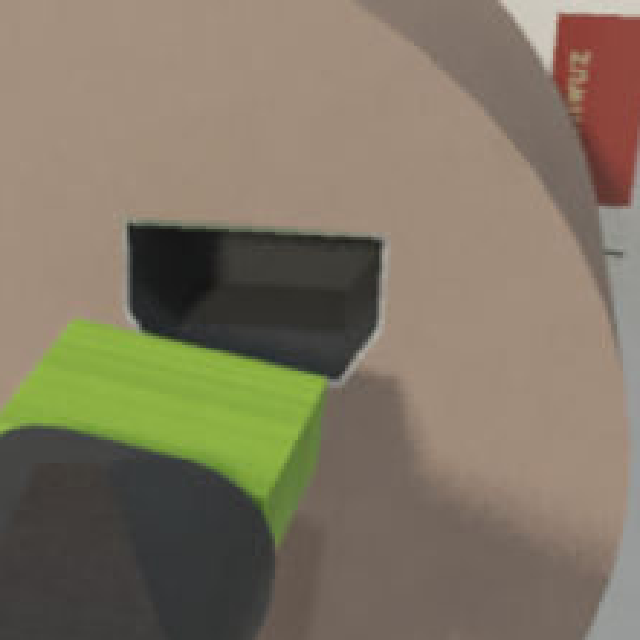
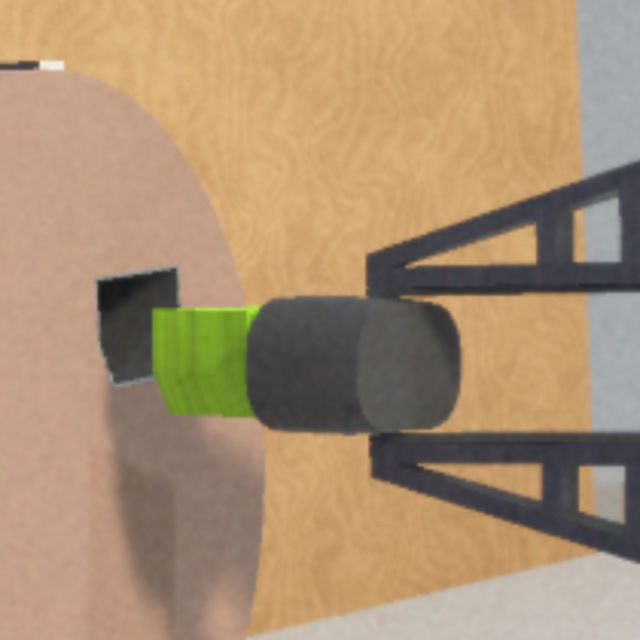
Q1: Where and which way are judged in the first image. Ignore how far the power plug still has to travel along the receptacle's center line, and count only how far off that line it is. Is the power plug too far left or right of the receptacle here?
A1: left
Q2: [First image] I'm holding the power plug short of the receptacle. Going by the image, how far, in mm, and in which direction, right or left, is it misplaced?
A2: 3 mm, left
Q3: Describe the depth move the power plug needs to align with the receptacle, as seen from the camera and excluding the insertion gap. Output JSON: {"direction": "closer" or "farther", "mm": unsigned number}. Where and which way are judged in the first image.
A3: {"direction": "closer", "mm": 5}
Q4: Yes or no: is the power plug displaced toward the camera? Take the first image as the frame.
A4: No
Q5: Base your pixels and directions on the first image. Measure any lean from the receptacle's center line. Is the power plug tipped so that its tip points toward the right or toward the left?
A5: Its tip points toward the right.
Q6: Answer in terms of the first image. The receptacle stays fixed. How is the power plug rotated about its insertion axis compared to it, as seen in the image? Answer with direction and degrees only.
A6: clockwise 4 degrees
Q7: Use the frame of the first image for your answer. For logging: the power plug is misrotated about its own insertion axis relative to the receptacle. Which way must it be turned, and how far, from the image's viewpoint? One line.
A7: counterclockwise 4 degrees
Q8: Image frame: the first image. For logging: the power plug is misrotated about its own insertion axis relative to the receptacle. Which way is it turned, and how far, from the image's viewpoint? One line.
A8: clockwise 4 degrees
